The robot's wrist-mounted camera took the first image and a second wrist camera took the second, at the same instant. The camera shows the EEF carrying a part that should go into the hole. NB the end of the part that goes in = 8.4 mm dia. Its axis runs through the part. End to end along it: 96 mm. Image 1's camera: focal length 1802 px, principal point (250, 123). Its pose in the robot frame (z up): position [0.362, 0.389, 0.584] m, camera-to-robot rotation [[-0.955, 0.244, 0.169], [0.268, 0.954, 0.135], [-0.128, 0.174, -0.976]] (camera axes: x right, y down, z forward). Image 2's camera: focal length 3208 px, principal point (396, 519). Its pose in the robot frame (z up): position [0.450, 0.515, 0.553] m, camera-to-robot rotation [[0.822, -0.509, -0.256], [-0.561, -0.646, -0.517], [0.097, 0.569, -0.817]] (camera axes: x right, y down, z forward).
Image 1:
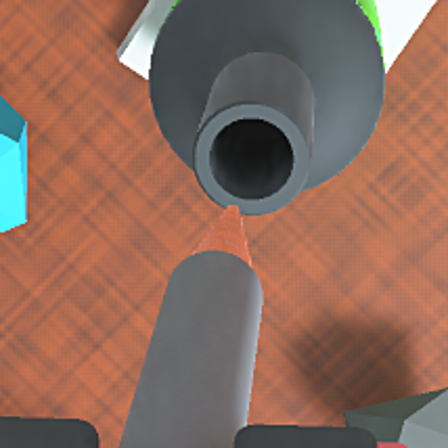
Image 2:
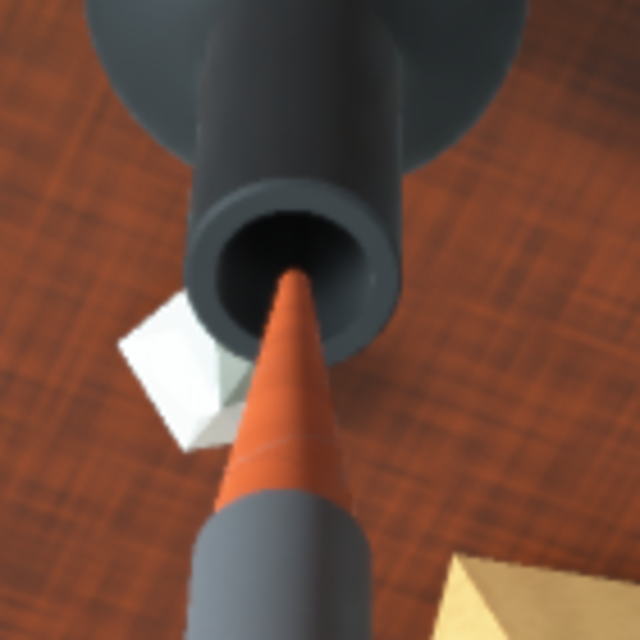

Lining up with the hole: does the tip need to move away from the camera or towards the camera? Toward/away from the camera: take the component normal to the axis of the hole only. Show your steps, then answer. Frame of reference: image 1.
Image 1: tip at (232, 211), hole at (251, 159)
Image 2: tip at (295, 283), hole at (293, 279)
Let g be the gap along the axis, d the offset away from image 1's camera, and s the offset to the right in image 1
s ≈ -0.9 mm
In image 1 it looks 6.3 mm out along the axis: 0.25 g + 0.97 d + 0.01 s = 6.3
In image 2 it looks 0.2 mm out along the axis: 0.49 g - 0.86 d + 0.16 s = 0.2
Solving: g = 8.3 mm, d = 4.4 mm
So: Towards

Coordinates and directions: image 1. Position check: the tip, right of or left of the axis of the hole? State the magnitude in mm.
0.9 mm left

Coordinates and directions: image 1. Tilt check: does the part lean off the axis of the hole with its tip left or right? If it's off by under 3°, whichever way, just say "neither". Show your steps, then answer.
Tip at (232, 211)
50 mm back along its center line: (199, 368)
If it were straight, that would be at (199, 368)
The difference has a component of 0.0 px right
At about 11.38 px/mm, that's 0.0 / 11.38 = 0.0 mm
Its rear end leans asin(0.0 / 50) = 0° that way
So: neither

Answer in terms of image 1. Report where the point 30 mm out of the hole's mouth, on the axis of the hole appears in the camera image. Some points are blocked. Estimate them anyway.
(237, 231)

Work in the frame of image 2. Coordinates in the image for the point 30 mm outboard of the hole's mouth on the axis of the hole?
(281, 539)

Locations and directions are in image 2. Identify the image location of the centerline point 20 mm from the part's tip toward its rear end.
(287, 457)

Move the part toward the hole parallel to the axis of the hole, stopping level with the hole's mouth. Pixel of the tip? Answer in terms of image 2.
(297, 218)

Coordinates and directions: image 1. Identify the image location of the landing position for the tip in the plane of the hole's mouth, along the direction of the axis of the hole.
(236, 192)
